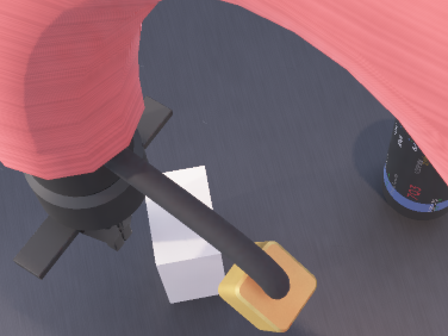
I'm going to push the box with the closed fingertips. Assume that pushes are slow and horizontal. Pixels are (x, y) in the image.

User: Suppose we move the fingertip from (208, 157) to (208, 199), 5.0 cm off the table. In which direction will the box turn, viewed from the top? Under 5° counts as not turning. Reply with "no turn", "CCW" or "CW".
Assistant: CW
